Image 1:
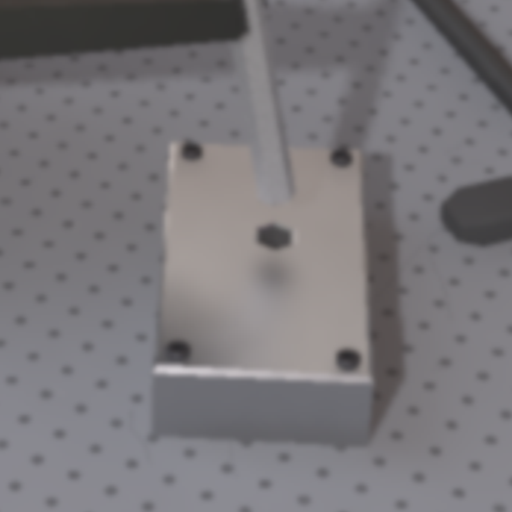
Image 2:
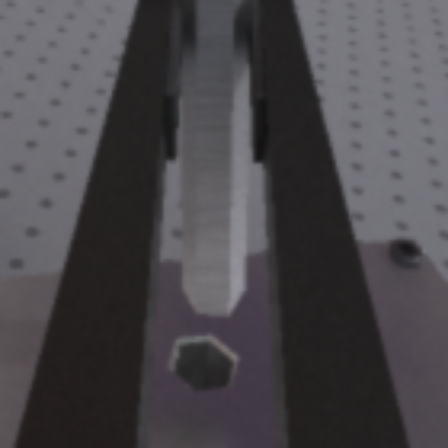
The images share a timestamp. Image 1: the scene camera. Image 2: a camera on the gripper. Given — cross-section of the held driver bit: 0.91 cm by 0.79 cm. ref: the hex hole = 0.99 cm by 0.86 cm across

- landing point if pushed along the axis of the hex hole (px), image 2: [203, 361]
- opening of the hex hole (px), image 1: [275, 236]
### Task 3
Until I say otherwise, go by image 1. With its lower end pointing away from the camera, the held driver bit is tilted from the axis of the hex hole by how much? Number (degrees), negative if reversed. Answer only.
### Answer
-11
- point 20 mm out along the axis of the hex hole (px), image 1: [278, 169]
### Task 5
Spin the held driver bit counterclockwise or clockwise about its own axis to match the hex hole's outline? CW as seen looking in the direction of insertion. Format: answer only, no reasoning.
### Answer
counterclockwise
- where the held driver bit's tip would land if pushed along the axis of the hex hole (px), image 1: [276, 236]
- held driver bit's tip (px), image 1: [277, 198]
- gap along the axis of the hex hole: 11 mm
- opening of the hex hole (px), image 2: [203, 362]
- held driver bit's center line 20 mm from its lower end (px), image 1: [264, 122]
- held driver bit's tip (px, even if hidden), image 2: [213, 291]
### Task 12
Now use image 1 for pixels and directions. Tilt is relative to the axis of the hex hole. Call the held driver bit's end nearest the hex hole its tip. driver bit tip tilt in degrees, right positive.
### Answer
12
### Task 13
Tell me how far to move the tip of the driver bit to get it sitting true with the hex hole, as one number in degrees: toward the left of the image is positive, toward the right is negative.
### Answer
12°
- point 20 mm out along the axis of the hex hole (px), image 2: [221, 239]
